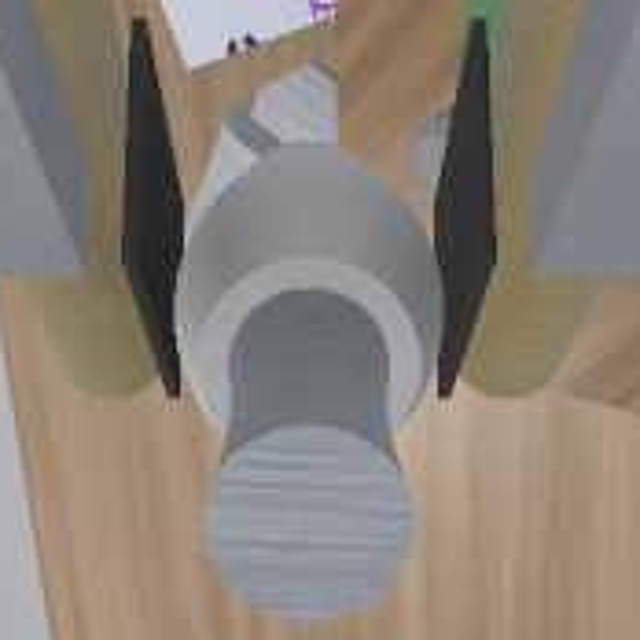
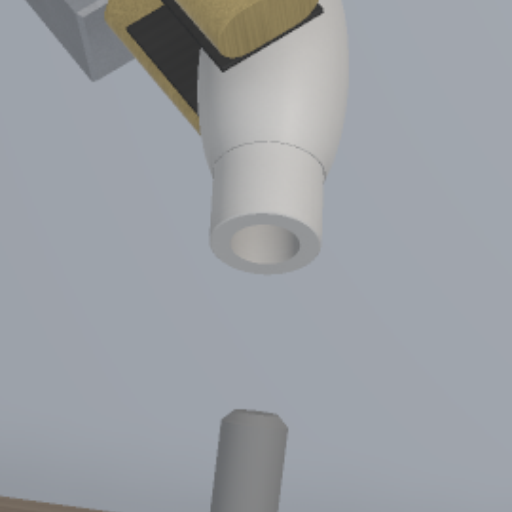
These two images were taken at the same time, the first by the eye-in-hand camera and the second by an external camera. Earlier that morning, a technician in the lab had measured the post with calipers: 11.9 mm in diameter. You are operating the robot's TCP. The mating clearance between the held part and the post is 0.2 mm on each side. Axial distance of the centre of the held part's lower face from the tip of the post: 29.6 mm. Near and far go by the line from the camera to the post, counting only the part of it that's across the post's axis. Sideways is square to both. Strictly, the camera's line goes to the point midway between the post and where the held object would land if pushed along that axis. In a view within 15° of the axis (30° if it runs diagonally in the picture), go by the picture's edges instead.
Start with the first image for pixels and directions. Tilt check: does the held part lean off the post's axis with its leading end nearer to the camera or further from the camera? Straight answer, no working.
further
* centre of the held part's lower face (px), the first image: (308, 216)
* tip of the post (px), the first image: (436, 161)
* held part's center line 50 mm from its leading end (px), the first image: (309, 332)
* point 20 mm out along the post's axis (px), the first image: (358, 207)
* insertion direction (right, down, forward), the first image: [0.57, -0.39, 0.72]
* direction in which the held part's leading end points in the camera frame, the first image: [0.00, -0.31, 0.95]
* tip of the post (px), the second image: (256, 412)
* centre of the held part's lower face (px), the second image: (265, 244)
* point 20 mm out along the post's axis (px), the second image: (269, 299)
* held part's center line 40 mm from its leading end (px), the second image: (273, 62)
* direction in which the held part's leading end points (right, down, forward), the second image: [-0.09, 0.85, -0.52]
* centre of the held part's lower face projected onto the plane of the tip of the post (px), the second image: (244, 411)
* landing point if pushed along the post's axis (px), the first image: (428, 148)
